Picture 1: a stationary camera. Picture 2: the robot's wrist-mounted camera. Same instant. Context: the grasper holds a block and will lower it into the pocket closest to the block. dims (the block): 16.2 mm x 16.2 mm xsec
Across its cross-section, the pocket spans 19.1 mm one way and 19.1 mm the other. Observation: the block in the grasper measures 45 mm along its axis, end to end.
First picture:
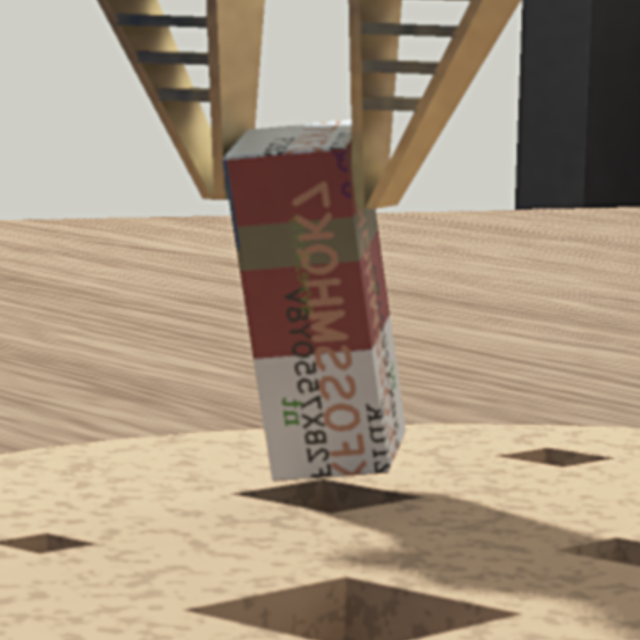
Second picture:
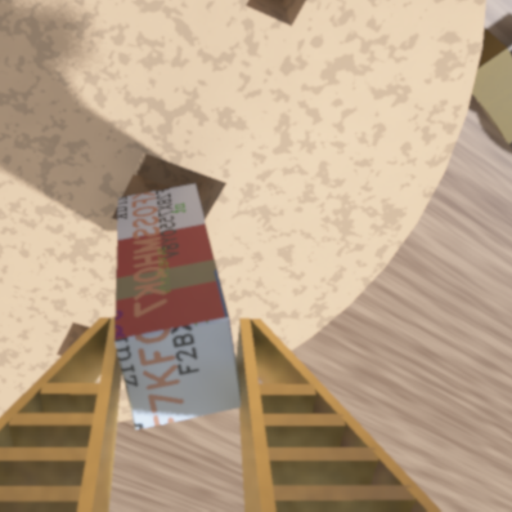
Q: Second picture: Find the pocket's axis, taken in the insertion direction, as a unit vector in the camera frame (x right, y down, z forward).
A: [-0.02, -0.52, 0.86]
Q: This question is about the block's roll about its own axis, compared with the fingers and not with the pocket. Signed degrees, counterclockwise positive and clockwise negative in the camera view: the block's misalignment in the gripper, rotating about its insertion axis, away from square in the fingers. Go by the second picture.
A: 10°
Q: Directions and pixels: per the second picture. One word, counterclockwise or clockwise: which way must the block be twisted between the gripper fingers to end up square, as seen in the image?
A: clockwise
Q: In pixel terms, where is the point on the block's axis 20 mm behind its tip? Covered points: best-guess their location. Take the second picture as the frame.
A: (169, 276)
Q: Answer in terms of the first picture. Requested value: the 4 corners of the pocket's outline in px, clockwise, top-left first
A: (228, 493), (323, 478), (425, 497), (331, 513)
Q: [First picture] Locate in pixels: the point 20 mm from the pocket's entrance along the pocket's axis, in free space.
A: (331, 351)
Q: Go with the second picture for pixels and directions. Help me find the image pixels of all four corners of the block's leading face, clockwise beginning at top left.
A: (118, 197), (195, 183), (206, 250), (132, 264)
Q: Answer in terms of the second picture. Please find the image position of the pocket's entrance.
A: (168, 200)
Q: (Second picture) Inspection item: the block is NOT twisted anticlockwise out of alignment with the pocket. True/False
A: False
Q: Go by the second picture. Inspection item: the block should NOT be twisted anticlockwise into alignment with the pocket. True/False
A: True
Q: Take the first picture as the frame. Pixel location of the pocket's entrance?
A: (327, 495)
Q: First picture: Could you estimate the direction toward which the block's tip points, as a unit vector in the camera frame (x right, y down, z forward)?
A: [0.11, 0.94, 0.32]
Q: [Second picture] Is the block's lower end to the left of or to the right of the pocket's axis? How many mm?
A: 0.8 mm left
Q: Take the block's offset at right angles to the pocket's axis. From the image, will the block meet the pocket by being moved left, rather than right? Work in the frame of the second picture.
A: No
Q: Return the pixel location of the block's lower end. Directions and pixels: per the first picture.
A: (340, 457)
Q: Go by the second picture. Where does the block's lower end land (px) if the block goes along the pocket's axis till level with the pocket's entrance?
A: (164, 209)
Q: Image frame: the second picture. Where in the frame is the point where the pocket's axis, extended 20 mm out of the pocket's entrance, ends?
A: (164, 266)
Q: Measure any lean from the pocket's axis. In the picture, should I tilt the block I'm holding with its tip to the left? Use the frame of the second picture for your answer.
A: No
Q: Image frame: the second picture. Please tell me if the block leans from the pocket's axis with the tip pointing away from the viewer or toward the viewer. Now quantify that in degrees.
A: 13° away
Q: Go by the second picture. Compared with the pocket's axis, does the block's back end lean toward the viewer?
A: Yes
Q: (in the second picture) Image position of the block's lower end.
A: (163, 224)
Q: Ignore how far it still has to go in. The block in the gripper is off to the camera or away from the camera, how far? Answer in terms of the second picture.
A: Away from the camera, 2.4 mm.
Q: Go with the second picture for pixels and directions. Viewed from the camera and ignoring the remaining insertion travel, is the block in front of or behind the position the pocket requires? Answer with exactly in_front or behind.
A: behind
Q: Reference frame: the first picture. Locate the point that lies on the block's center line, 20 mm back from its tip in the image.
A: (320, 320)
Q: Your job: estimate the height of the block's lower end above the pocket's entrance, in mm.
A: 5.0
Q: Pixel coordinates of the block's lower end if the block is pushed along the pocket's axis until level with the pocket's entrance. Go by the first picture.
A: (339, 493)
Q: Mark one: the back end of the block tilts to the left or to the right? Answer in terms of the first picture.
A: left
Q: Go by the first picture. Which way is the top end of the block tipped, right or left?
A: It's tipped left.
